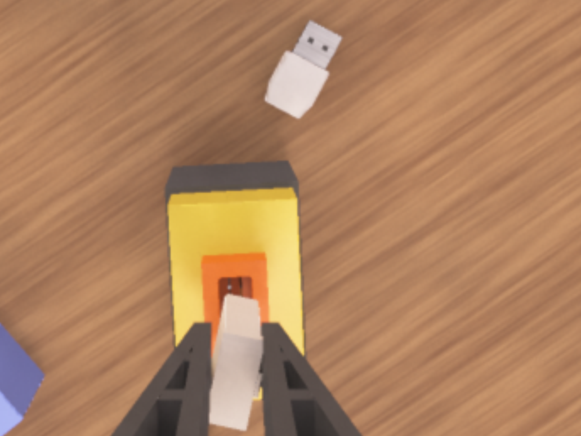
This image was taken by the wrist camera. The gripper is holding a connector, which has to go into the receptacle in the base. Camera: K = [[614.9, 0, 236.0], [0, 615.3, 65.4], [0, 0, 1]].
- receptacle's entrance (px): (236, 311)
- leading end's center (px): (234, 331)
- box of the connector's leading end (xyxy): [210, 293, 258, 370]
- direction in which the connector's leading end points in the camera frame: [0.00, 0.00, 1.00]
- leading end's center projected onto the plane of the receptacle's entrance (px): (234, 318)
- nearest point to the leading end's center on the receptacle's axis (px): (237, 324)
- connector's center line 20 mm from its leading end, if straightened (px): (236, 376)
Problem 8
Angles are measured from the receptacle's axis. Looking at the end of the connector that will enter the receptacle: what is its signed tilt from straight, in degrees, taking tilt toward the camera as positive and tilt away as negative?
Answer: -3°
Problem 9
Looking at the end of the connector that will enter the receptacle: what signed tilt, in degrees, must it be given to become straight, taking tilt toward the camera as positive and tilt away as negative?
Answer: 3°
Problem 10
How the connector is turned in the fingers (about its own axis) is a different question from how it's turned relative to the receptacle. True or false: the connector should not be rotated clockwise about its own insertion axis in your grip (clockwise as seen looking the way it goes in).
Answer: True
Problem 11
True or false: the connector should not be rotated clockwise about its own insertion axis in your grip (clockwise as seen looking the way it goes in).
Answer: True
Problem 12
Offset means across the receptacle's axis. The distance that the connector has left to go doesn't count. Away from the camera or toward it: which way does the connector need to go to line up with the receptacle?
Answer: toward
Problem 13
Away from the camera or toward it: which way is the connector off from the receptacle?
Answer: away
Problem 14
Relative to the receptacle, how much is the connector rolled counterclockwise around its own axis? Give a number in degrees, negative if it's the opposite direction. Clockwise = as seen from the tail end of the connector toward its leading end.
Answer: -15
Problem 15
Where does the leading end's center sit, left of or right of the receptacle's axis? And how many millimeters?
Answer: left, 0.6 mm
